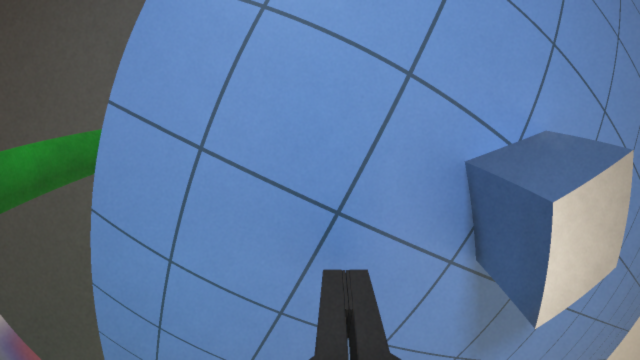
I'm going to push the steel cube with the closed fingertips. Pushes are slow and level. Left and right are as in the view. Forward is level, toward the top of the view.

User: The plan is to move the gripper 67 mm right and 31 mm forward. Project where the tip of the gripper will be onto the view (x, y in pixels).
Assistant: [516, 203]

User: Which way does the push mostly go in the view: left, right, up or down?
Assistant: right

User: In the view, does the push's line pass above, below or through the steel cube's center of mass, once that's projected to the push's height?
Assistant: Above it

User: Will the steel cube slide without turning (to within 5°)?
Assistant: No.
